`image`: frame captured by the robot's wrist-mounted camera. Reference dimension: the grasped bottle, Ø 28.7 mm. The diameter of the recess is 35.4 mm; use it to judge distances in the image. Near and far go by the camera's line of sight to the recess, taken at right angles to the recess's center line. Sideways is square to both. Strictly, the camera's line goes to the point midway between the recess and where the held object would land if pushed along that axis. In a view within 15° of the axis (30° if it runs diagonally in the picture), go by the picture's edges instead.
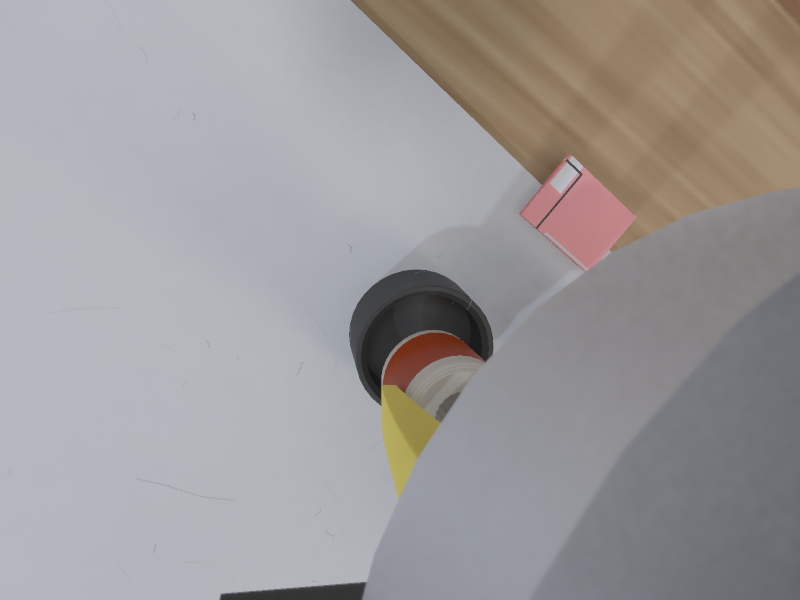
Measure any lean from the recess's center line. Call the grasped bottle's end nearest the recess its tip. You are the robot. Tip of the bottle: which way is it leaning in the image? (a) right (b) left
b
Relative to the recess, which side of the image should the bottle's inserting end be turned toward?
Right
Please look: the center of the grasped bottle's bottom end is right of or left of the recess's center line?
left
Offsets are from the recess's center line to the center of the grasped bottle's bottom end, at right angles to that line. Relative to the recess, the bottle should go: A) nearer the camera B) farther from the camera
A
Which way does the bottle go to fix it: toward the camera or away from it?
Toward the camera, 5.1 mm.
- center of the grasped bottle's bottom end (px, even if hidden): x=427, y=374
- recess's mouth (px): x=426, y=353
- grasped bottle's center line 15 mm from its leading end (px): x=442, y=393
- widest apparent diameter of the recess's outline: 119 px
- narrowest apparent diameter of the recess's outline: 108 px
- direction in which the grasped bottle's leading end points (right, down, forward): [-0.25, -0.23, 0.94]
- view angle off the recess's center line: 25°
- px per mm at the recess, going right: 3.4
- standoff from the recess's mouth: 0.21 cm
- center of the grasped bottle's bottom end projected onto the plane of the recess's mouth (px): x=425, y=371
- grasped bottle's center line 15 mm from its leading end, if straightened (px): x=438, y=395
